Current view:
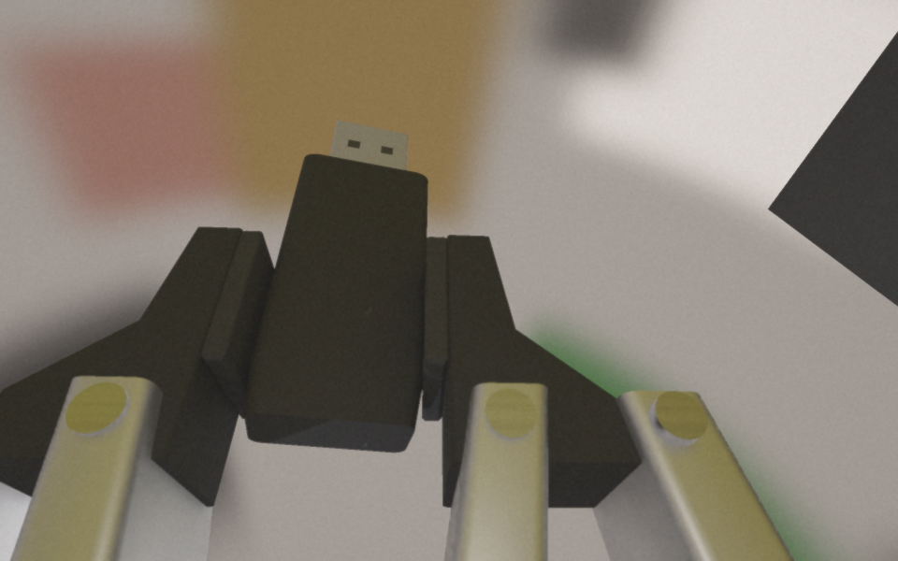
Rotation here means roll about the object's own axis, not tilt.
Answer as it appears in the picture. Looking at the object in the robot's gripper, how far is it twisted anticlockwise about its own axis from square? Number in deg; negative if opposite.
-11
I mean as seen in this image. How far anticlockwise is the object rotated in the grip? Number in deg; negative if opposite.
-11
